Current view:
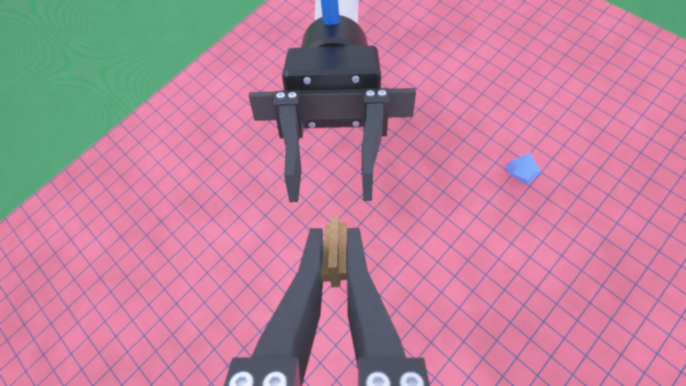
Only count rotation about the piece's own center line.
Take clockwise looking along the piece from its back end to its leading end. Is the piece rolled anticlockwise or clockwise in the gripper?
anticlockwise
